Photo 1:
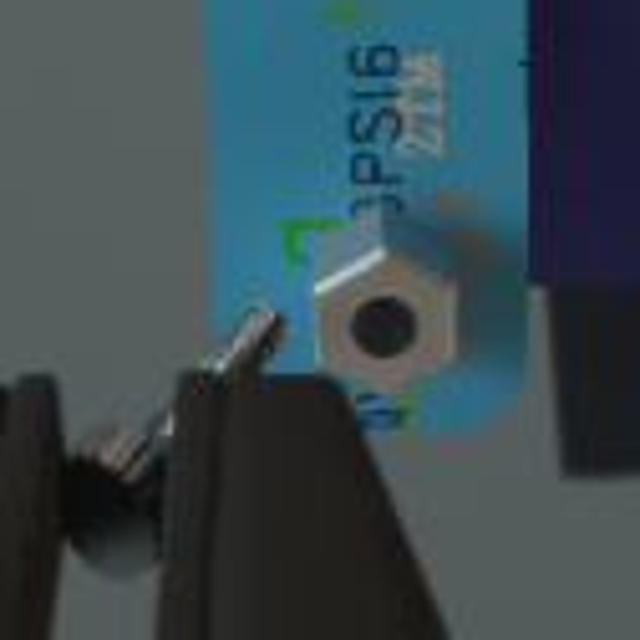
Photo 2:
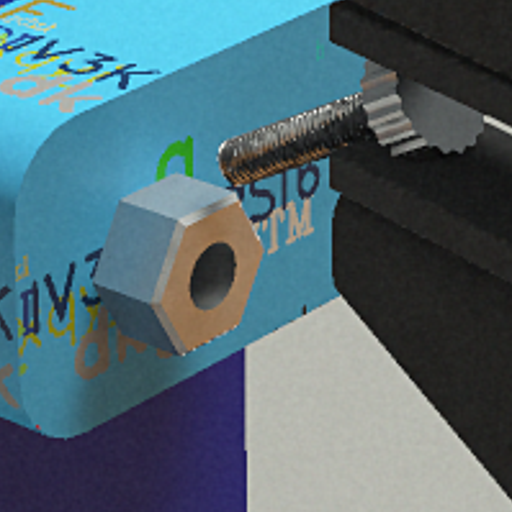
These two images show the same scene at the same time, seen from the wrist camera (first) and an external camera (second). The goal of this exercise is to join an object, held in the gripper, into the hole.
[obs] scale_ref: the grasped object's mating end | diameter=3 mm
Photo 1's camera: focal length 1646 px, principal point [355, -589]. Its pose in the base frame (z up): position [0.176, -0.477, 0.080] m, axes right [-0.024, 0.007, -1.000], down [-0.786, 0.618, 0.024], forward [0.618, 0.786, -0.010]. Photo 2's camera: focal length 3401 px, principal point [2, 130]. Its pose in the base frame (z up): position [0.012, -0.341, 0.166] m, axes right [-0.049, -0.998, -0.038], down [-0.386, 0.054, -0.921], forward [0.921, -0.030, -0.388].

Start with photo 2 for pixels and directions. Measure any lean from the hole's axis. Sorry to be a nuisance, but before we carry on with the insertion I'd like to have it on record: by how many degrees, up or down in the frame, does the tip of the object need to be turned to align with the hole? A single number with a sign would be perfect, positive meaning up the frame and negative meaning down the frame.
+25°
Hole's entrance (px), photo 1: [384, 327]
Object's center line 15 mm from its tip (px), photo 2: [414, 100]
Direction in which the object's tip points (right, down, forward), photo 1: [0.48, -0.13, 0.87]
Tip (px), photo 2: [234, 163]
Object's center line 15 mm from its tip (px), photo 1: [125, 490]
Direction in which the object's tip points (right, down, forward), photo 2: [-0.61, 0.24, 0.75]

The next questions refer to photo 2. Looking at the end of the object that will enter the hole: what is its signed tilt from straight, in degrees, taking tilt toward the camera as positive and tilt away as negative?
-16°
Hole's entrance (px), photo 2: [213, 276]
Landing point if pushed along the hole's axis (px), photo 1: [269, 314]
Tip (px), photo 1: [269, 323]
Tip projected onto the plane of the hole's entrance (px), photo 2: [224, 159]

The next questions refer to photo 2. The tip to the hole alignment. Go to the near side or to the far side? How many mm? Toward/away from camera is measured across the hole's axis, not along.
Far side, 3 mm

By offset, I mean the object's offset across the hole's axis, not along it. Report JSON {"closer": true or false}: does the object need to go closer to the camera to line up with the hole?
{"closer": false}

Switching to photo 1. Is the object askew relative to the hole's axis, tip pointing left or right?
Right
